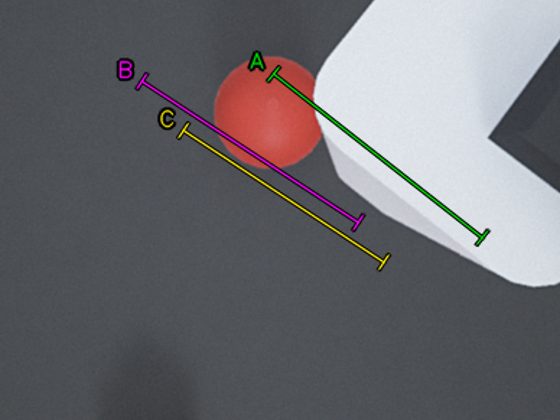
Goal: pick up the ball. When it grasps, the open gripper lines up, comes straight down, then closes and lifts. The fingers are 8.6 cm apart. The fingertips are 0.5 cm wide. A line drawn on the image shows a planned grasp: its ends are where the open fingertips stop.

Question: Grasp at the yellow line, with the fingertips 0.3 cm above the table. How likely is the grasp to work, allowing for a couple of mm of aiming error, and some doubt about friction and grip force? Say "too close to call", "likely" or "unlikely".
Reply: unlikely
